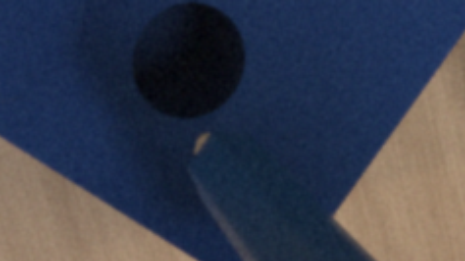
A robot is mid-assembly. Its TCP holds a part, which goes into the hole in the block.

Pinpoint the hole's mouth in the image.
(188, 61)

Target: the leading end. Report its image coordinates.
(202, 138)

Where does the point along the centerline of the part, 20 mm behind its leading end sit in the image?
(234, 177)

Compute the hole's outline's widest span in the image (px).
119

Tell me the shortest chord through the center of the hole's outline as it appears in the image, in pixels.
110

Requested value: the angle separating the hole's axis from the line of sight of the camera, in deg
11

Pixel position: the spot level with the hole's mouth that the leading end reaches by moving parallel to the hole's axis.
(185, 117)

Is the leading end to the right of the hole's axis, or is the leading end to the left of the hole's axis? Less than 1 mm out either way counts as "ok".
ok

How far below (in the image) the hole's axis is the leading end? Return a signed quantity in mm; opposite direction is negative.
5.9

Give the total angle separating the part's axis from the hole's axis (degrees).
0
